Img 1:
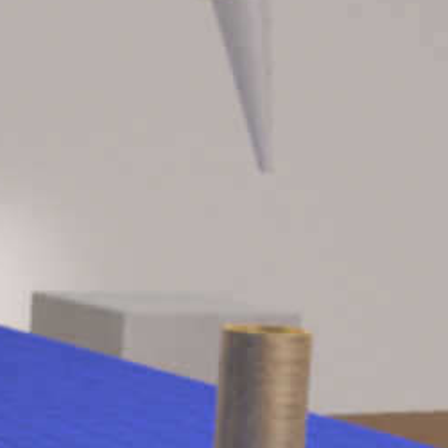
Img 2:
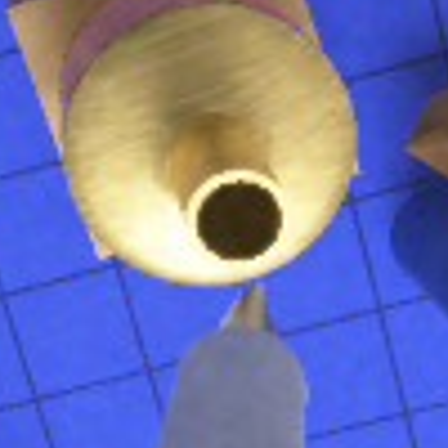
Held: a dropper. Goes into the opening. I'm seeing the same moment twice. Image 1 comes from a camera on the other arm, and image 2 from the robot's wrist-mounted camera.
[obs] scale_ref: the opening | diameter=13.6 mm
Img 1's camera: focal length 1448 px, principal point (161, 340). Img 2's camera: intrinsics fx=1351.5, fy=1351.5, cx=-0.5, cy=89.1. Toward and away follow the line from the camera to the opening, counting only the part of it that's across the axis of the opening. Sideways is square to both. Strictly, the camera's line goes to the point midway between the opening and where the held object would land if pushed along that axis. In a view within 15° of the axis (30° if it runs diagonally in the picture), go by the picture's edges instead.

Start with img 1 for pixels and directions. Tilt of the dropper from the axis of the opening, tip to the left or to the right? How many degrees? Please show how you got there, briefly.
Tip at (266, 172)
20 mm back along its center line: (249, 60)
If it were straight, that would be at (273, 59)
The difference has a component of 23.6 px to the left
At about 5.61 px/mm, that's 23.6 / 5.61 = 4.2 mm
Its back end leans asin(4.2 / 20) = 12° that way, so its tip points to the right
Answer: Right, 12°
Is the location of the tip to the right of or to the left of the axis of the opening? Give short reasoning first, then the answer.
Tip at (266, 172), opening at (267, 329)
Gap along the axis ≈ 28.3 mm
Pushed straight in, it lands at (255, 328)
Its miss has a component of 11.3 px to the left
Scale that way ≈ 5.51 px/mm
Offset = 11.3 / 5.51 = 2.1 mm
Answer: Left
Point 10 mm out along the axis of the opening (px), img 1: (270, 274)
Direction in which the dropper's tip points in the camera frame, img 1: [0.15, 0.98, 0.09]
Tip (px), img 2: (254, 288)
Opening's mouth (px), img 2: (239, 221)
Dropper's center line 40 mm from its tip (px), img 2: (237, 407)
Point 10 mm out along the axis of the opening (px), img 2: (248, 244)
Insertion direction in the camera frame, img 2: [0.03, -0.25, 0.97]
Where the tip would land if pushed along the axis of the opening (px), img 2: (226, 217)
